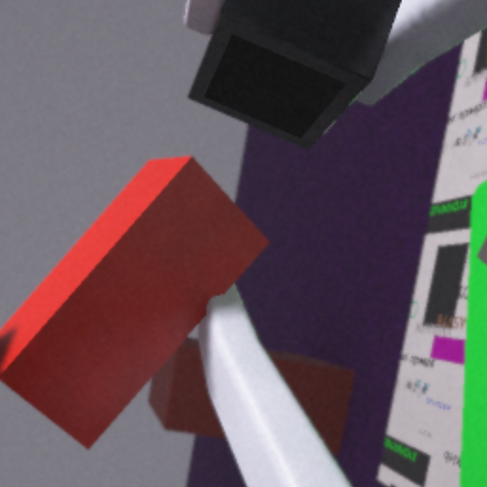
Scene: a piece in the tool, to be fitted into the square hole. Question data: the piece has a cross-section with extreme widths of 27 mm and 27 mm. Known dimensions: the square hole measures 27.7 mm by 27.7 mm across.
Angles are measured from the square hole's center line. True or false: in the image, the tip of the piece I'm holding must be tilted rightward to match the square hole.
False
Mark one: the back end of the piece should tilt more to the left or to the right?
right
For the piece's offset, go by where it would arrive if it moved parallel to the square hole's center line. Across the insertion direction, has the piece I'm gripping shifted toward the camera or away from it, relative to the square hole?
It has shifted away from the camera.
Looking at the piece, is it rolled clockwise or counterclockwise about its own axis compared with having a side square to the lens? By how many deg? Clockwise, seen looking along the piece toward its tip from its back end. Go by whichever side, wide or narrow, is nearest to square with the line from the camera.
clockwise, 19°
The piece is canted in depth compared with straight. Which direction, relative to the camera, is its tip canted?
Toward the camera
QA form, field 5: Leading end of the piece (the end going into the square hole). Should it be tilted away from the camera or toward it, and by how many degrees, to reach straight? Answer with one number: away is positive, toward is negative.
6°
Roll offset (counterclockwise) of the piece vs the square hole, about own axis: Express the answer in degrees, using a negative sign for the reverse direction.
-21
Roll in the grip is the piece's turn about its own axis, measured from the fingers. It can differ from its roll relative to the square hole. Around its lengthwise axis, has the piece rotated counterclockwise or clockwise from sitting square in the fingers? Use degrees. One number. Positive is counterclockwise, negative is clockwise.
-21
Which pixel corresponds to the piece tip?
(206, 199)
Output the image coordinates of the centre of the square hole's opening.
(269, 90)
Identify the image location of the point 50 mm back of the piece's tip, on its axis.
(68, 357)
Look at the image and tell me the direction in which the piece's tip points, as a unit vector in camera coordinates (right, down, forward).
[0.66, -0.75, 0.02]
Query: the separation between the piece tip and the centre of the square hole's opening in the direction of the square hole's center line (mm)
30.3 mm
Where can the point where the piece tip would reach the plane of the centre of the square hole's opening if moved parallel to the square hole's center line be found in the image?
(249, 89)
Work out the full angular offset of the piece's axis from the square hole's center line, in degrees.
21°
